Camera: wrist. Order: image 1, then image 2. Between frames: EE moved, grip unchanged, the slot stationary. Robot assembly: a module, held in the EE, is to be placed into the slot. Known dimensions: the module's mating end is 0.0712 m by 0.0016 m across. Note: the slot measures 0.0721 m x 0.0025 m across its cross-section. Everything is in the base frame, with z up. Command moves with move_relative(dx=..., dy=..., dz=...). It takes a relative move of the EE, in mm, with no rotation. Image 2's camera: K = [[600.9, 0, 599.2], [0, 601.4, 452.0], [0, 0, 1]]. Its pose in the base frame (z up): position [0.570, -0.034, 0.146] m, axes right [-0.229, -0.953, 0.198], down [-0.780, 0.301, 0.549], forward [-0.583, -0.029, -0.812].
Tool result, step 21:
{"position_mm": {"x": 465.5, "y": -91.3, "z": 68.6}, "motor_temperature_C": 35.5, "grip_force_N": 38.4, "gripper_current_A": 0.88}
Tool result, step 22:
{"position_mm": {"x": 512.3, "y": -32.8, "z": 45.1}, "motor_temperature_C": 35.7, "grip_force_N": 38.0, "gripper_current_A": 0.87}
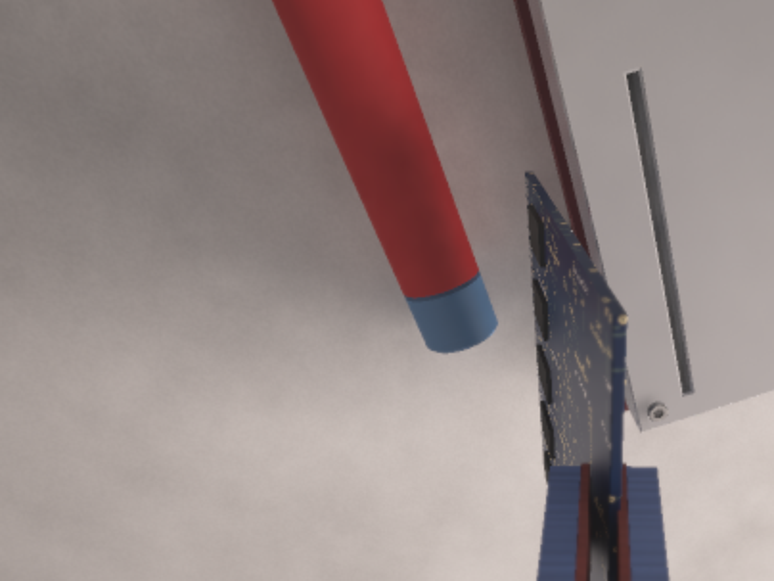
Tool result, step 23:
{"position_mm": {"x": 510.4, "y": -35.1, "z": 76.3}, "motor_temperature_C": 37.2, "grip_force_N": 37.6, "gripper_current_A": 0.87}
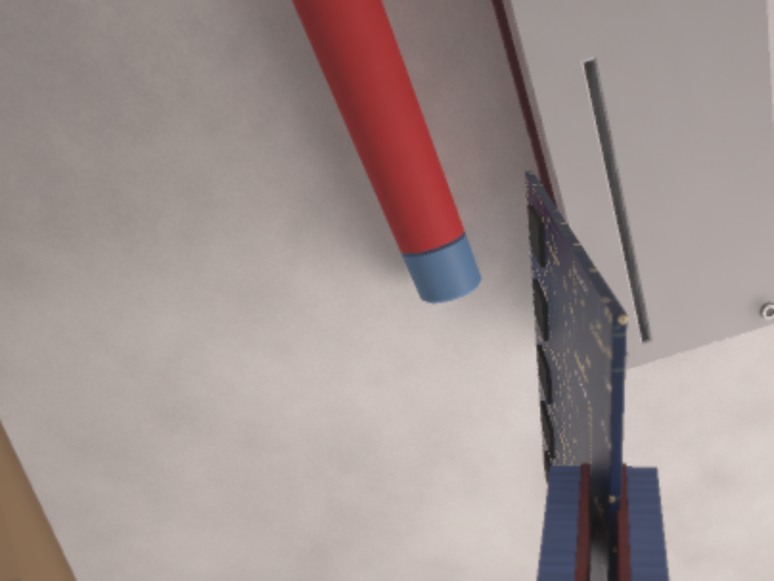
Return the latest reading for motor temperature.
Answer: 37.2 C
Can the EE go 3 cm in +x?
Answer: move_relative(dx=30.0, dy=0.0, dz=0.0)
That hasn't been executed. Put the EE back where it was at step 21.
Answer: move_relative(dx=-44.9, dy=-56.2, dz=-7.7)
